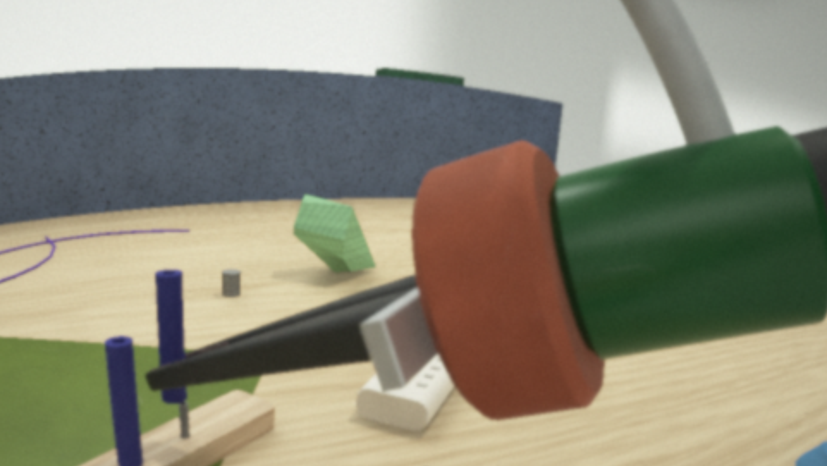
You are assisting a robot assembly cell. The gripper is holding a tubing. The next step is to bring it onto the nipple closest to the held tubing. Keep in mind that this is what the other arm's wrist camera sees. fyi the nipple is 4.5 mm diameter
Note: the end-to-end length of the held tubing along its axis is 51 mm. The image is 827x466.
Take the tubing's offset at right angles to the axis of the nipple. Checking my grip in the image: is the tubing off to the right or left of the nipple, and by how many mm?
Left, 3.6 mm

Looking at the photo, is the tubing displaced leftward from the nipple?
Yes

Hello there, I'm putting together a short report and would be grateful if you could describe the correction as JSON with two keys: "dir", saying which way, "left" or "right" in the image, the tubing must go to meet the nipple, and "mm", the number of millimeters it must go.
{"dir": "right", "mm": 3.6}

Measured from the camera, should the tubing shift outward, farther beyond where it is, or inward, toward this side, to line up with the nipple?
Outward

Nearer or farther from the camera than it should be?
nearer

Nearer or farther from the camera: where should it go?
farther
